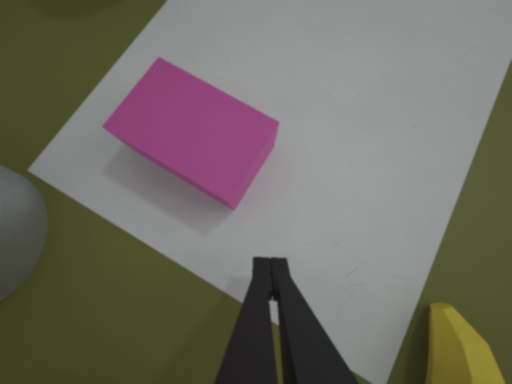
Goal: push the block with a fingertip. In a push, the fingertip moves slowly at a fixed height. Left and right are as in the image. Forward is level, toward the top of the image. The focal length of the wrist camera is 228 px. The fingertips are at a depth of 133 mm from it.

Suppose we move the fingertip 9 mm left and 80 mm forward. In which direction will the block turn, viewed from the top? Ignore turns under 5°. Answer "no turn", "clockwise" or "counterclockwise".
counterclockwise
